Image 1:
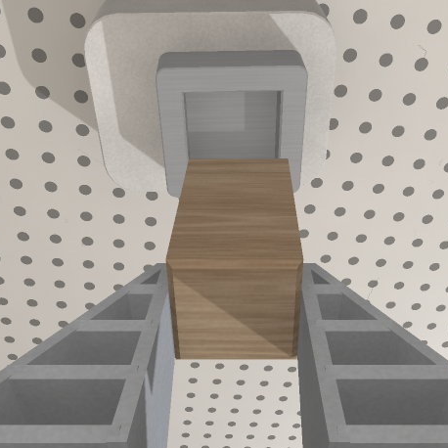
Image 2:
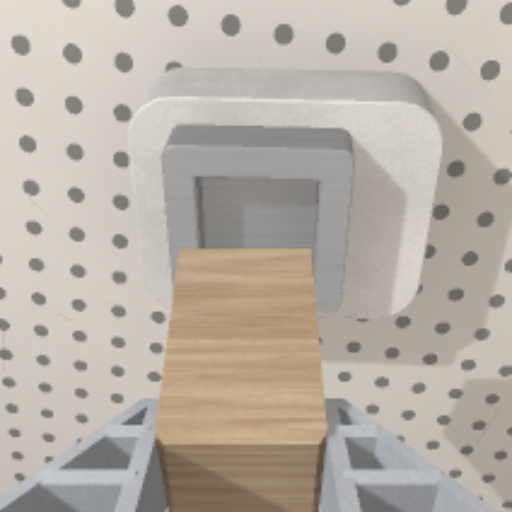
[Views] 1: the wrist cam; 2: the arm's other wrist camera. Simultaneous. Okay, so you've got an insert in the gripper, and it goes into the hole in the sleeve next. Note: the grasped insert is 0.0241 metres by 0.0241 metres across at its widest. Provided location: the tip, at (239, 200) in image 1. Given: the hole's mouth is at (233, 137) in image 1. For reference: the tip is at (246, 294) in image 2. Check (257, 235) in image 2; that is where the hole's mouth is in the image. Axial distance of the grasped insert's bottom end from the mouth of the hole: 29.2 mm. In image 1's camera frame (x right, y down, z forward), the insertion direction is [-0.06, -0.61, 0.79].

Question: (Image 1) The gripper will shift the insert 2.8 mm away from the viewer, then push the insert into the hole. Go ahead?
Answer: Not yet. That move goes the wrong way. Tilt the insert's back end 3° to the right and 6° away from the viewer, pivoting on its tip. Move the insert 2.8 mm toward the viewer. Then guide it straight in.

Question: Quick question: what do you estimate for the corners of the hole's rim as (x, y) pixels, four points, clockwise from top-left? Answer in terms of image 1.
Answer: (183, 93), (281, 91), (277, 175), (189, 178)

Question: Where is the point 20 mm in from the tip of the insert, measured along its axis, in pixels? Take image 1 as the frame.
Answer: (237, 241)

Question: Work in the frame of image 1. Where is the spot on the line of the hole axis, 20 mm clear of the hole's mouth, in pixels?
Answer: (236, 172)

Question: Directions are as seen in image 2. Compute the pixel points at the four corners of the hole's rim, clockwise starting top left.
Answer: (195, 178), (319, 182), (312, 287), (201, 283)

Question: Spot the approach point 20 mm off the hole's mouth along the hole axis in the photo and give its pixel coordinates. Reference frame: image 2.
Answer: (251, 281)

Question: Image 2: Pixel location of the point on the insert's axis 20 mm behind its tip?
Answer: (244, 366)

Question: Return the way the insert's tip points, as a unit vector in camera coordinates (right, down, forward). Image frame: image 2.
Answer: [0.00, -0.71, 0.70]

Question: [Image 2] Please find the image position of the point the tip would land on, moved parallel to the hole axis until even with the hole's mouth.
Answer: (255, 225)

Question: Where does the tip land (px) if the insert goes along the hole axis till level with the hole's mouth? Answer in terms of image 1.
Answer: (234, 145)

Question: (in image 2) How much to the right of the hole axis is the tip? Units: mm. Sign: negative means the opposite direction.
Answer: -0.7

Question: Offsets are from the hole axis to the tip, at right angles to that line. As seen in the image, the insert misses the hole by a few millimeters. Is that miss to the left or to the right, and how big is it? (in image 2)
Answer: To the left, 0.7 mm

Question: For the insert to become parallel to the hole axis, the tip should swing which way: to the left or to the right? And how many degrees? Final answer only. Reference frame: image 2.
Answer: 4° right

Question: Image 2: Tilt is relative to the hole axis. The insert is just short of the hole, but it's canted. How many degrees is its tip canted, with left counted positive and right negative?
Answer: +4°
